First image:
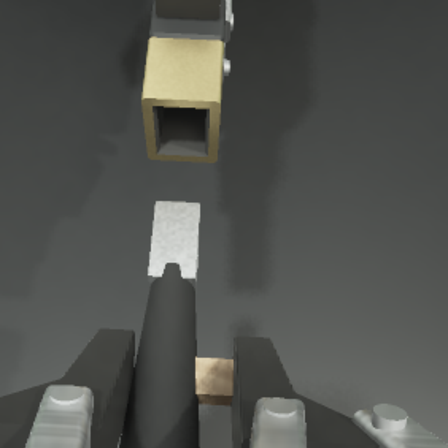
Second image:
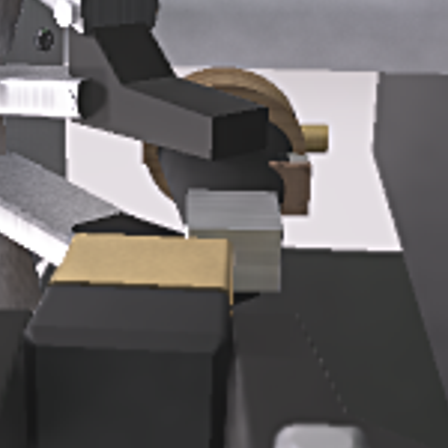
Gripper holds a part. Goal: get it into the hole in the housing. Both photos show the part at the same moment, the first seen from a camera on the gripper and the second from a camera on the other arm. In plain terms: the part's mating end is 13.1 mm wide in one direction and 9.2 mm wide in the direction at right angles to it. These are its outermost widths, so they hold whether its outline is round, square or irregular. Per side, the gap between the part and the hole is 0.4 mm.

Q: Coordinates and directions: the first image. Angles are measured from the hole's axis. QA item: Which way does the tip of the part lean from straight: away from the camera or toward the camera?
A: The tip leans 3° away from the camera.
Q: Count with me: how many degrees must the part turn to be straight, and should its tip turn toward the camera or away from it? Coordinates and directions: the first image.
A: 3 degrees, toward the camera.
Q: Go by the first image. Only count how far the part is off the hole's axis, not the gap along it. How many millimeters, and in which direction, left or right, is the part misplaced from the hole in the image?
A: 1 mm, right
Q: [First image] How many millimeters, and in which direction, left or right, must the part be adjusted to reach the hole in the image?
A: 1 mm, left
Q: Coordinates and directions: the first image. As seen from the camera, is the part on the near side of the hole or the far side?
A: far
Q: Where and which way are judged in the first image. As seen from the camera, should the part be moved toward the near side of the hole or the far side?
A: near
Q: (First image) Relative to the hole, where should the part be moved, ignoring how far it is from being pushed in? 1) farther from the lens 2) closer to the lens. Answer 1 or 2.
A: 2
